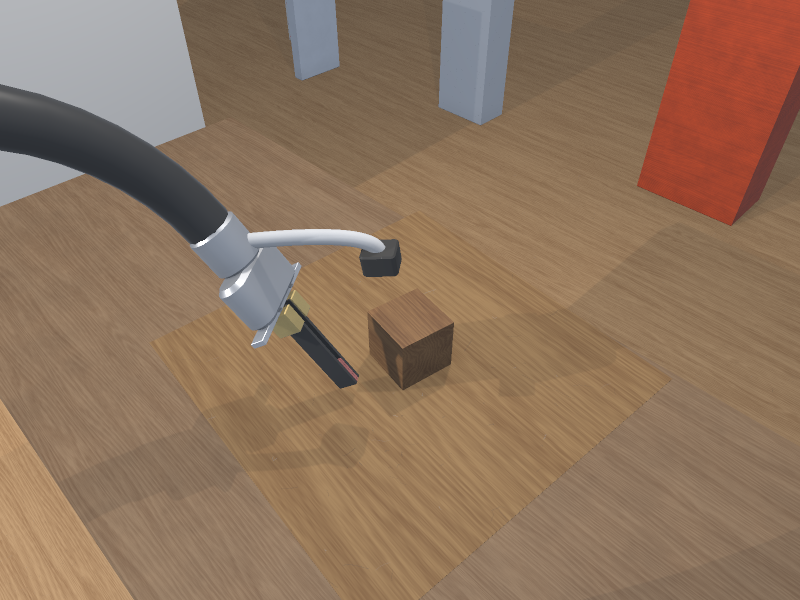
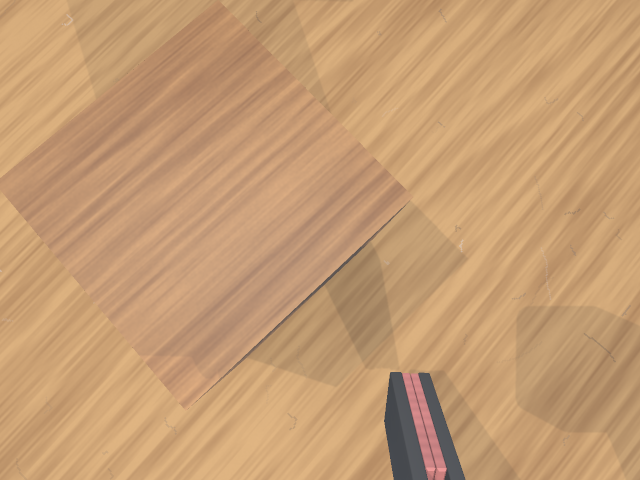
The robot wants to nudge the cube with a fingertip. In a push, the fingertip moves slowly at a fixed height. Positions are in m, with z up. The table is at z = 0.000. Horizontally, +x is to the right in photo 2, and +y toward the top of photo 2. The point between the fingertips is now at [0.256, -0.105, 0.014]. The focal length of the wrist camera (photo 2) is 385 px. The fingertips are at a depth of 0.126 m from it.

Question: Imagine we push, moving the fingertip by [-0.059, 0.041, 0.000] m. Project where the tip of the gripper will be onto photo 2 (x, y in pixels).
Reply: [229, 273]

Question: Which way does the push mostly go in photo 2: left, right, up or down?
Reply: left

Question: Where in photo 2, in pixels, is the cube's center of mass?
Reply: [235, 218]

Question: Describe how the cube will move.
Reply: It slides, and turns clockwise by about 25° (seen from above).
